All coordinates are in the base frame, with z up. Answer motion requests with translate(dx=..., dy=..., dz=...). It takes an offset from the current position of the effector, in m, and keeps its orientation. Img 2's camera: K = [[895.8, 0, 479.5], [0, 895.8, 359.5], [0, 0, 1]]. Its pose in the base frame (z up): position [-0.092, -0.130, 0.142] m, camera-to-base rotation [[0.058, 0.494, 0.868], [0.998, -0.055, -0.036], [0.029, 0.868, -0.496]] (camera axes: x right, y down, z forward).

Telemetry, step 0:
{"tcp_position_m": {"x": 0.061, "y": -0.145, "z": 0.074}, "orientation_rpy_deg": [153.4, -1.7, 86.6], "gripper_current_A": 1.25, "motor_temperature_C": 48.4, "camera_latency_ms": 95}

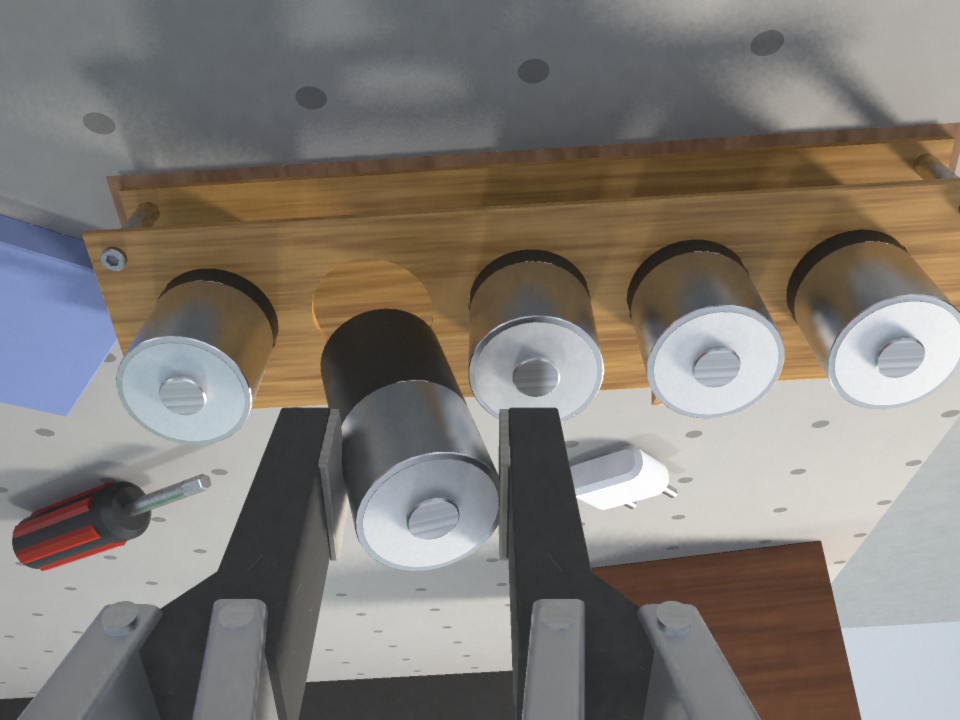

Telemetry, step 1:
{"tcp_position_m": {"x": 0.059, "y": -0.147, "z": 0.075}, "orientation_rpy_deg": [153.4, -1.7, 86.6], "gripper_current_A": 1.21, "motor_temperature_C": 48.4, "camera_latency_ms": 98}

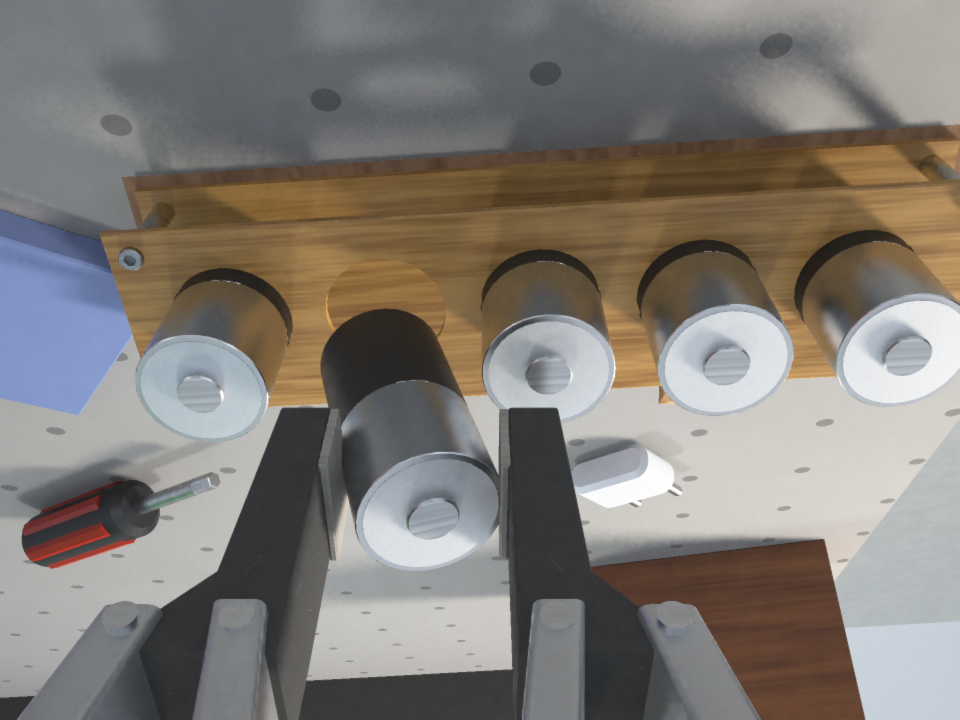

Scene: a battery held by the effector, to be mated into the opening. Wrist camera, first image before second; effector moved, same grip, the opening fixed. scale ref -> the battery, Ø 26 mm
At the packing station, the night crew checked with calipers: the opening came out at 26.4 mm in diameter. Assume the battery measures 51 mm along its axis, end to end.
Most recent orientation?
[153.4, -1.7, 86.6]
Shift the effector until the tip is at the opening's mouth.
translate(dx=0.000, dy=0.001, dz=-0.012)
